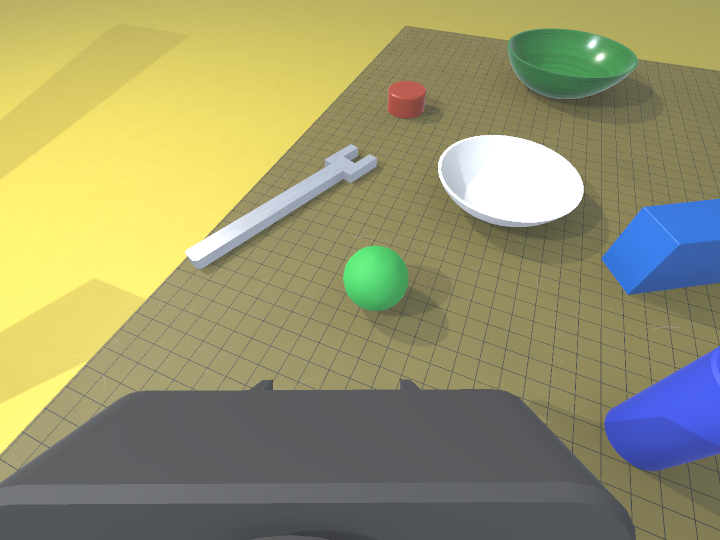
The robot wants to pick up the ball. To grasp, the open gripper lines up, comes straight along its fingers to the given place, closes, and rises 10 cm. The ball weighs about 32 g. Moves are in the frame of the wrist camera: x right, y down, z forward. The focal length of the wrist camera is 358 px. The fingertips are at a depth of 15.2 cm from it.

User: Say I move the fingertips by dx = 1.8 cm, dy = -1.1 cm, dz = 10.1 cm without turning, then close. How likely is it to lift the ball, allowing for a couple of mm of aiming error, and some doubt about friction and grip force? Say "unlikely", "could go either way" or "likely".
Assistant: unlikely

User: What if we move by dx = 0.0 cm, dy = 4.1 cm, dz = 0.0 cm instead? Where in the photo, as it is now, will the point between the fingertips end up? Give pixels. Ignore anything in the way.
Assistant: (336, 481)

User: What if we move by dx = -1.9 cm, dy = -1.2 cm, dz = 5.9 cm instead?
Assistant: (310, 332)
